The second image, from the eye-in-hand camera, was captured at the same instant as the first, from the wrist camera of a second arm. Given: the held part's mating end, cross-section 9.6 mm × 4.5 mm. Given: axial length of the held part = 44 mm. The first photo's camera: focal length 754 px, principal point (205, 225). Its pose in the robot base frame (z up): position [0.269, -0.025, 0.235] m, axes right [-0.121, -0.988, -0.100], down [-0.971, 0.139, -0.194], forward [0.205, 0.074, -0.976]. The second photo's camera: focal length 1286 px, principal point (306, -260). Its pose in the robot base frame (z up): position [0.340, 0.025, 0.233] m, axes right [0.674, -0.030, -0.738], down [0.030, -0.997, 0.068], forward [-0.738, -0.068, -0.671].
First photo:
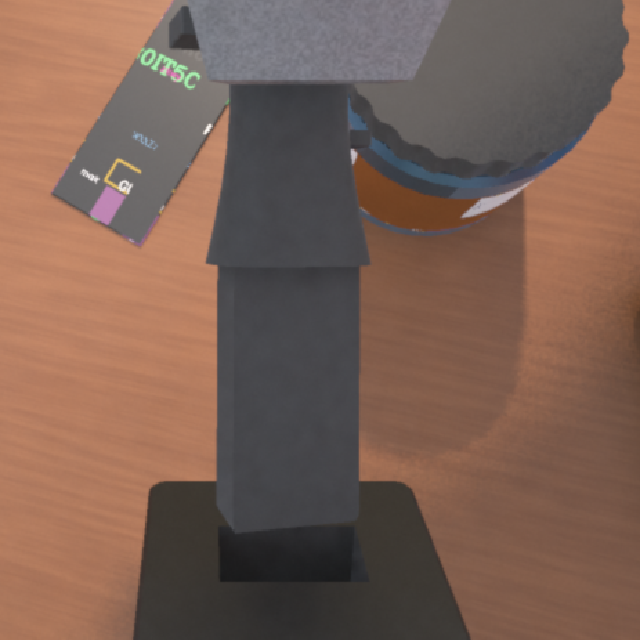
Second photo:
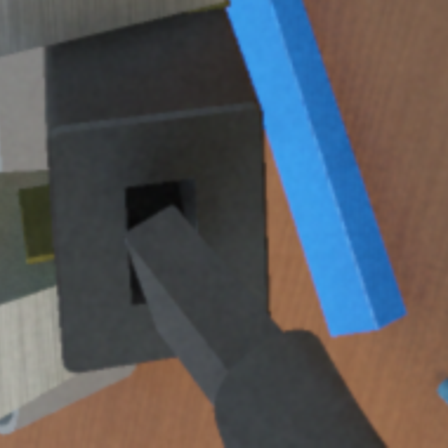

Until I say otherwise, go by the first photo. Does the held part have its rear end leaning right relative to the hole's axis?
No

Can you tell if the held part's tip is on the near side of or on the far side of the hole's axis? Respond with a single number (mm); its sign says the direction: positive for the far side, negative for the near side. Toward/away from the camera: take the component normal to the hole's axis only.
-0.4

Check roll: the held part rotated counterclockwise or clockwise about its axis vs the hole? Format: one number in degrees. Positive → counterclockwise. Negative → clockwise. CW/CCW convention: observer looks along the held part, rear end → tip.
14

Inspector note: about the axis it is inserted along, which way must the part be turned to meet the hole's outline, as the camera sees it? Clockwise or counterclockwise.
clockwise

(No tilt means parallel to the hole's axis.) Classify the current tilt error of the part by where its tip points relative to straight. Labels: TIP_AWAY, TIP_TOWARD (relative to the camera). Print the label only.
TIP_TOWARD

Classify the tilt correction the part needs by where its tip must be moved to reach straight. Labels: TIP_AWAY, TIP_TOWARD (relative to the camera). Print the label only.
TIP_AWAY
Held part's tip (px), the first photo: (286, 515)
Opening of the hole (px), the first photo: (290, 552)
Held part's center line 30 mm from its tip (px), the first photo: (288, 112)
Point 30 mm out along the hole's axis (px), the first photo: (307, 173)
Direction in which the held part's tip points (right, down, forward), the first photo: [0.00, 1.00, 0.00]
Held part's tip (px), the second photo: (162, 265)
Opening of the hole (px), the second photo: (163, 242)
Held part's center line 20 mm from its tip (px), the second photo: (289, 424)
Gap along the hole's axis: 3.7 mm
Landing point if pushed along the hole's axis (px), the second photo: (158, 237)
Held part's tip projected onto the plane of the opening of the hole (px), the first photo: (284, 556)
